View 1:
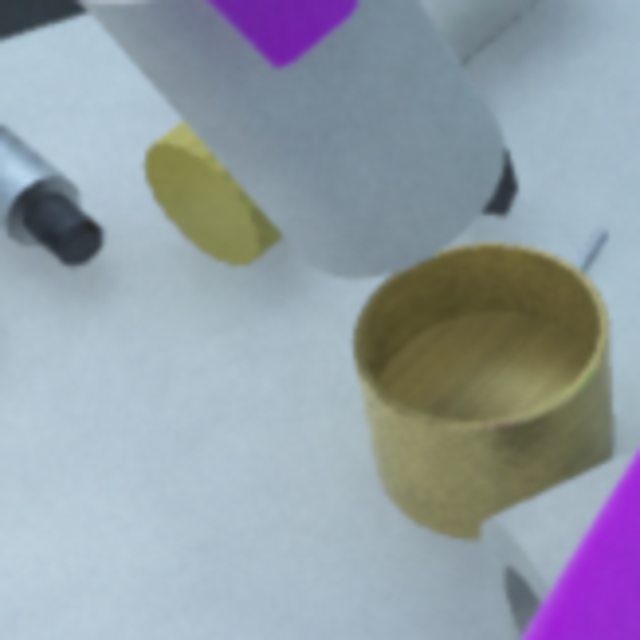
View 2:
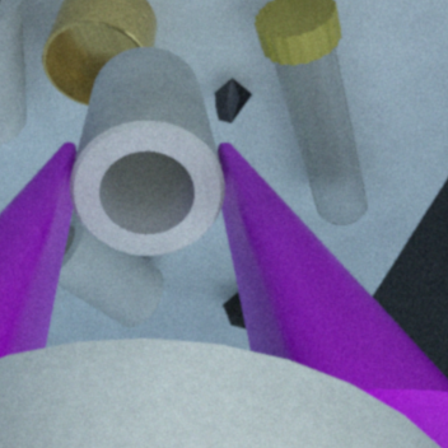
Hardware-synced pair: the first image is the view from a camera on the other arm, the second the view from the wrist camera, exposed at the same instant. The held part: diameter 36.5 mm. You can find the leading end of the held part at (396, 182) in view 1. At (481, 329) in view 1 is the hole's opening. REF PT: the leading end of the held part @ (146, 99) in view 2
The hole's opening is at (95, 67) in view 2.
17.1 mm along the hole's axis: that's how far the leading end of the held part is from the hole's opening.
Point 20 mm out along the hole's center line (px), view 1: (470, 236)
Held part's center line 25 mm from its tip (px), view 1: (317, 76)
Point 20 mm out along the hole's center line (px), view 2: (85, 104)
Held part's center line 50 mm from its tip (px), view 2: (146, 171)
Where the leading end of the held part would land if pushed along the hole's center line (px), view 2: (151, 68)
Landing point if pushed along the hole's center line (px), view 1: (408, 259)
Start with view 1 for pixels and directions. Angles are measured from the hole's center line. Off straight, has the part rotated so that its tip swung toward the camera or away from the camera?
Away from the camera
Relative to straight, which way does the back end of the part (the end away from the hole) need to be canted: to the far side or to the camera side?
Far side
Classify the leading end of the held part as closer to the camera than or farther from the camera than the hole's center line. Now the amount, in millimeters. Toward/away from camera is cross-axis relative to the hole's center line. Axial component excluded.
Farther, 17.6 mm
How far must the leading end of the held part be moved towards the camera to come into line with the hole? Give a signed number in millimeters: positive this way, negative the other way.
17.6
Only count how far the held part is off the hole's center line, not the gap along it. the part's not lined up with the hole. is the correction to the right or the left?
to the right
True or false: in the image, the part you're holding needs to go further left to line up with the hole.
False
